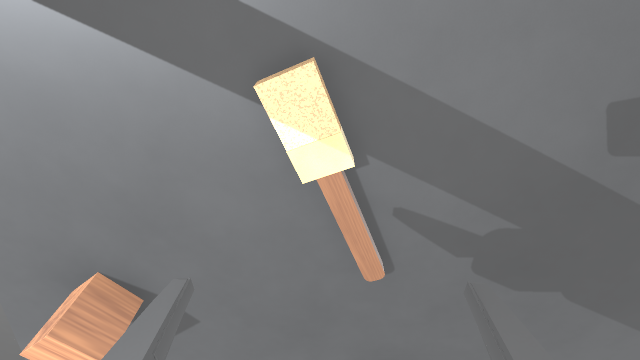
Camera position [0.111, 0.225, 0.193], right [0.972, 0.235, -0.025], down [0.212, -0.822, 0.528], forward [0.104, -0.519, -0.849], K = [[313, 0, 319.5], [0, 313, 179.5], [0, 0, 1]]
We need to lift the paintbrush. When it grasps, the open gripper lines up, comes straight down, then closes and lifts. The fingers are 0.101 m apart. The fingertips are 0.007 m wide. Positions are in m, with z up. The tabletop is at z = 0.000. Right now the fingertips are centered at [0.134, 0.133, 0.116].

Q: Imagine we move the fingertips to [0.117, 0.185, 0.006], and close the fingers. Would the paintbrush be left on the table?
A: Yes

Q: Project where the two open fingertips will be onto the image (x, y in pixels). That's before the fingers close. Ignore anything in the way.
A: [234, 68] and [409, 67]

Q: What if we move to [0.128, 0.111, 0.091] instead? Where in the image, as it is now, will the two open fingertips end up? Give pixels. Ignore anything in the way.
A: [197, 269] and [411, 271]
